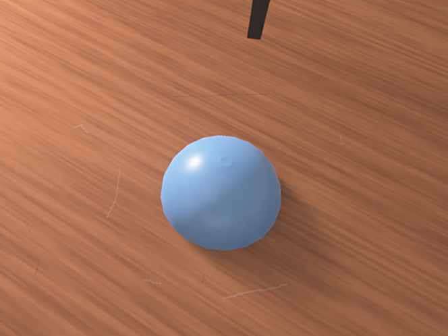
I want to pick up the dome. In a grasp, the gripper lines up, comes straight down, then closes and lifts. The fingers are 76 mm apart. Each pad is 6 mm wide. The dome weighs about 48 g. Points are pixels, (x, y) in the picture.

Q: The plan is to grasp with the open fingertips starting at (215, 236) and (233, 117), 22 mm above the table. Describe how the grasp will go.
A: It slips out of the fingers as they lift.
